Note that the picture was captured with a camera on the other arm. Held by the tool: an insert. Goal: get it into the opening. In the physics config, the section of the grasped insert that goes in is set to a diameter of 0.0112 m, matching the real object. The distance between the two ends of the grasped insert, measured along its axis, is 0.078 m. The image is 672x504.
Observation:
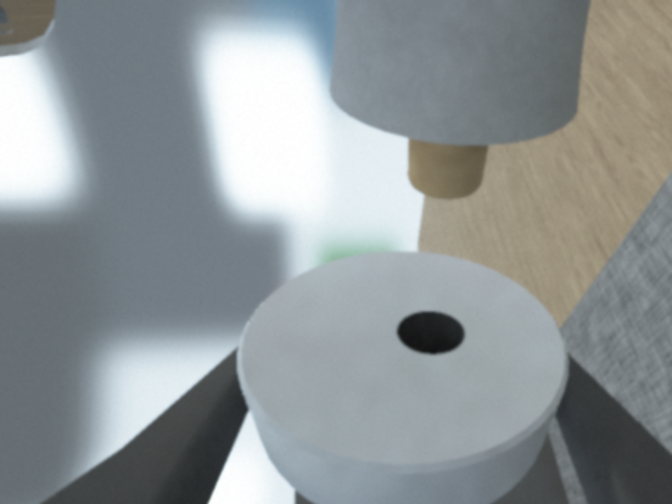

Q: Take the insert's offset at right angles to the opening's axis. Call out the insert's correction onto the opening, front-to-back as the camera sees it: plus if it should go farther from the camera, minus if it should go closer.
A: -3.4 mm

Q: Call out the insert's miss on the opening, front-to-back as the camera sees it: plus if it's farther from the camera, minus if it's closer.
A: +3.4 mm

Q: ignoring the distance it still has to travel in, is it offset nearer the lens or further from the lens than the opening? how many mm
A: further from the lens, 3.4 mm

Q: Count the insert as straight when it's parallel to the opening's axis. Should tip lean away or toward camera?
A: toward

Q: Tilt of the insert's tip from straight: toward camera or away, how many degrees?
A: Away, 10°
